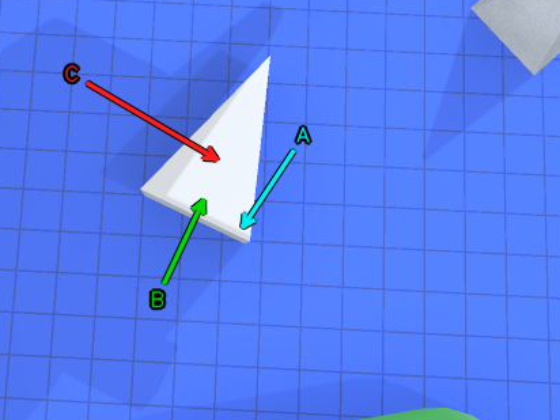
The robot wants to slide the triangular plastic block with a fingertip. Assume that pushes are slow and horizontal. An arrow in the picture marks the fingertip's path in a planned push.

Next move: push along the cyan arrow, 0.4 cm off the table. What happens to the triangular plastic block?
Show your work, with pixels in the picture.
The push goes from (293, 151) to (243, 226).
In the picture, it goes mostly down.
The center of mass is at (219, 165).
The push's line passes right of the center of mass.
Pushing down, right of the center of mass, turns it clockwise.
Answer: It slides, and turns clockwise by about 15° (seen from above).
